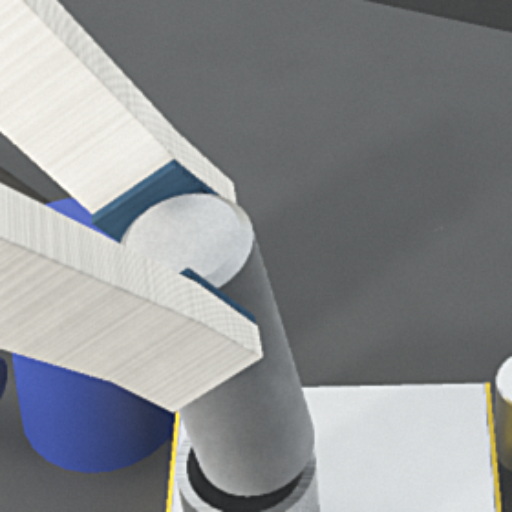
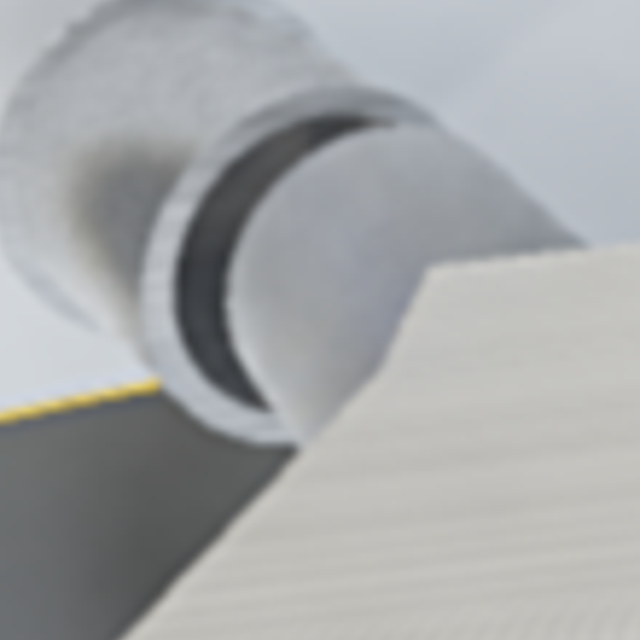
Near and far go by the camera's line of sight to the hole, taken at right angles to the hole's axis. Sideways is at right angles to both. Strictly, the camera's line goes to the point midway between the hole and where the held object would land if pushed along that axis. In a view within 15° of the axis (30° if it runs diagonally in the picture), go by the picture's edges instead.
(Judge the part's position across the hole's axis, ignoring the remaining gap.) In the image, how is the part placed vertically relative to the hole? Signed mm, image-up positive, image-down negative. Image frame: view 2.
+2.3 mm

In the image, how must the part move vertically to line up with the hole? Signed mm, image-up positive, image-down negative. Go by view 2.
-2.3 mm

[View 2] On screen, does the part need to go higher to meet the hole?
No

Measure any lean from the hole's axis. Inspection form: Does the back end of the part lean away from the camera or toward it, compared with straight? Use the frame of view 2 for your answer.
The back end leans 4° toward the camera.

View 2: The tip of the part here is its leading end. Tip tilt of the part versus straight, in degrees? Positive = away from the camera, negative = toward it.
+4°

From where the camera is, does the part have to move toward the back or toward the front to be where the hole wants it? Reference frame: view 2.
front

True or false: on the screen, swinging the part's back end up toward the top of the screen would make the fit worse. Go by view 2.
False

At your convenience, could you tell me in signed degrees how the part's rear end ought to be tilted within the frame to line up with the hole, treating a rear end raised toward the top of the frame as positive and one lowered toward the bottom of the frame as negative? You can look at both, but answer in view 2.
+6°
